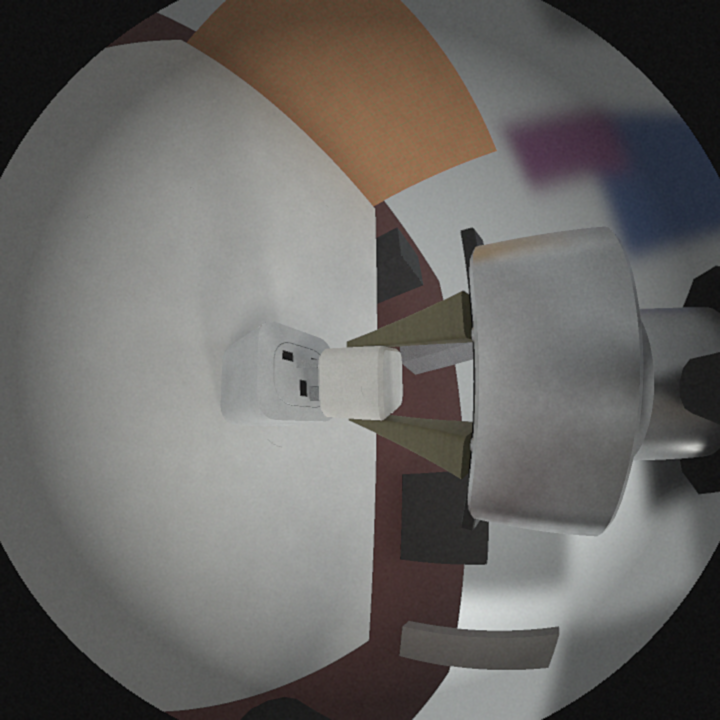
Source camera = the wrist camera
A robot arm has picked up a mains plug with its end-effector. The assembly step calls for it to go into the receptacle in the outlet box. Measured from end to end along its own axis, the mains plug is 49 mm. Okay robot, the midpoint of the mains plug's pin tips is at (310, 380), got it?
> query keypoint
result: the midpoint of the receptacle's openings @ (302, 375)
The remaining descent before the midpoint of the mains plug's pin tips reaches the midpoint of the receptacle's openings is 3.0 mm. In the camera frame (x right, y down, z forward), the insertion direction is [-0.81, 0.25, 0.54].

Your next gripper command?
Swing the mains plug's rear end 15 degrees toward the top of the picture and 11 degrees nearer to the camera, pivoting on its leading end. Turn it 13 degrees clockwise, as seen from its rear end. Shift the mains plug 4 mm toward the top of the picture and 2 mm nearer to the camera. Then slide it straight in.
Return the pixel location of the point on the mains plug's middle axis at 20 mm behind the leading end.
(342, 380)
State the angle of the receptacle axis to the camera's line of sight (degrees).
44
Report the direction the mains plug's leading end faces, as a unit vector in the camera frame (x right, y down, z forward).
[-0.94, 0.03, 0.35]
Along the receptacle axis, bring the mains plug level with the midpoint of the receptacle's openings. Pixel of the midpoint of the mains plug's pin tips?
(306, 381)
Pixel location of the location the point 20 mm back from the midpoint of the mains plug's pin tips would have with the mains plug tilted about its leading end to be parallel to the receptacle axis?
(336, 372)
